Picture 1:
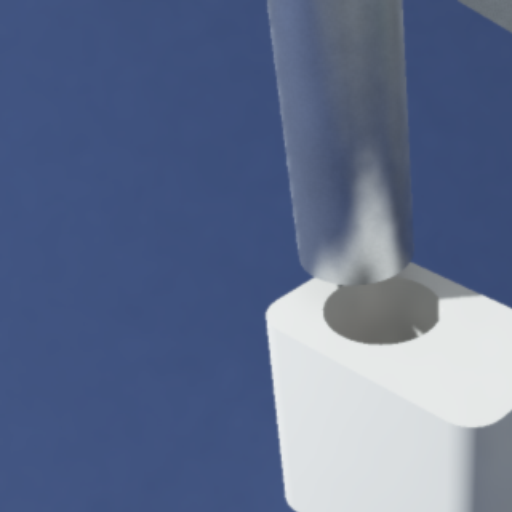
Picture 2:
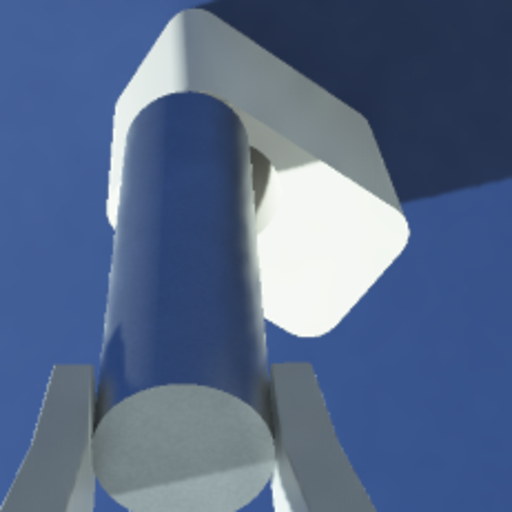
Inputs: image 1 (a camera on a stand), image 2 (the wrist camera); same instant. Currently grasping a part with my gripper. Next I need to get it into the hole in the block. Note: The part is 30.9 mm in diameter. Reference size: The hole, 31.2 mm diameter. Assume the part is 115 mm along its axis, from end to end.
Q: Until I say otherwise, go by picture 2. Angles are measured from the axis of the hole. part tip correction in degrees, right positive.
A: -2
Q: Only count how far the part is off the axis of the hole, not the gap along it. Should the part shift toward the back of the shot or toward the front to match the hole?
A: Toward the back
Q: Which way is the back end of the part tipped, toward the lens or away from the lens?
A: Away from the lens
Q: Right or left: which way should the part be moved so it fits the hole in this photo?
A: right
